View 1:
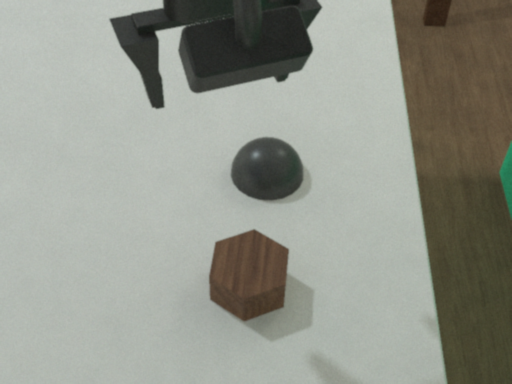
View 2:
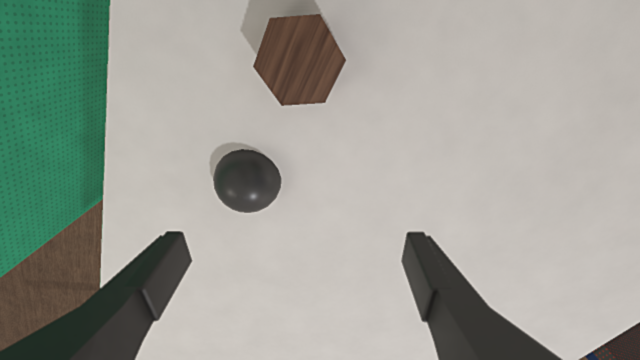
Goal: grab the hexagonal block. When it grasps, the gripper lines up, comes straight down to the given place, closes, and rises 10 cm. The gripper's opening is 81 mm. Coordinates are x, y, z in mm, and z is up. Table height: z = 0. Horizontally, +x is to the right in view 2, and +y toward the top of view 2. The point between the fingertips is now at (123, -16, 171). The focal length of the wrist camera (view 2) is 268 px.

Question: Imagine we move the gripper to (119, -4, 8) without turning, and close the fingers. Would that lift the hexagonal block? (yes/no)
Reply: no

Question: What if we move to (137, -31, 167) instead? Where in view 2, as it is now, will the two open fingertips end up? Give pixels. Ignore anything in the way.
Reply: (235, 266) and (430, 267)

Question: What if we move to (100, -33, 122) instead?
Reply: (191, 208) and (335, 208)
